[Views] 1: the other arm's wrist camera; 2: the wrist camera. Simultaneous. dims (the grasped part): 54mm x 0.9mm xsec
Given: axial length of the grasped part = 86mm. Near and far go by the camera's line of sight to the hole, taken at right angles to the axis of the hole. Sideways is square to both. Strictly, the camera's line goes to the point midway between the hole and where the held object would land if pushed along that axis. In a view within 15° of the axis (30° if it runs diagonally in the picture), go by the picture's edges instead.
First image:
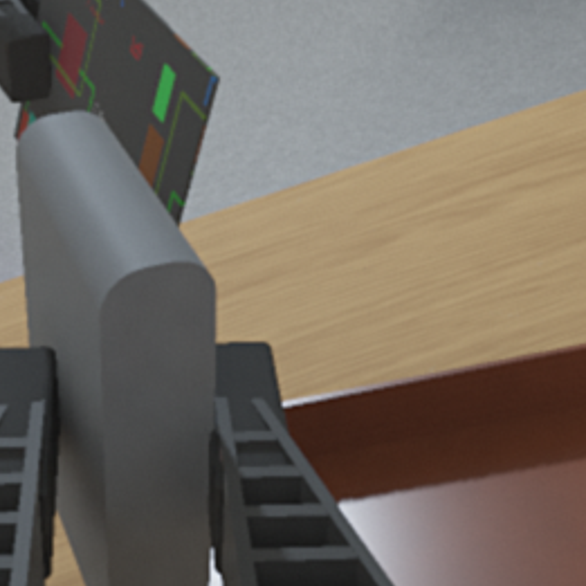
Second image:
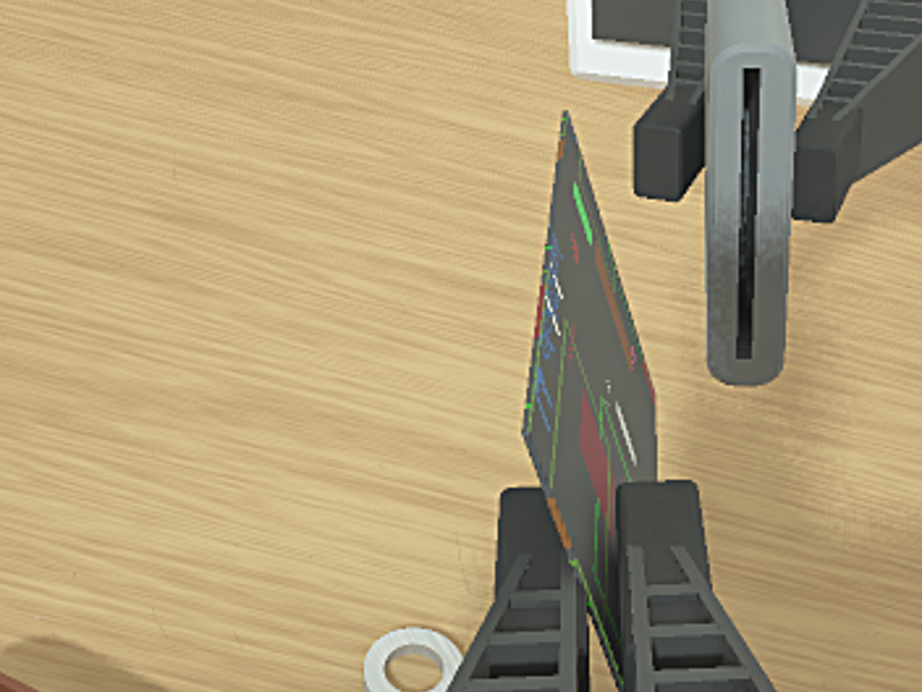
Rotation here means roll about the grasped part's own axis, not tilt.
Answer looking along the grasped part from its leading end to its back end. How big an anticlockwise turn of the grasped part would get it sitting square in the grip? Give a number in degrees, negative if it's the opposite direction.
14

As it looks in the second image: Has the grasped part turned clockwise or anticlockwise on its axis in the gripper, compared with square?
Anticlockwise

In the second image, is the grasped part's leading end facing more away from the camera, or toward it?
Away

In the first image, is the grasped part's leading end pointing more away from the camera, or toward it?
Toward
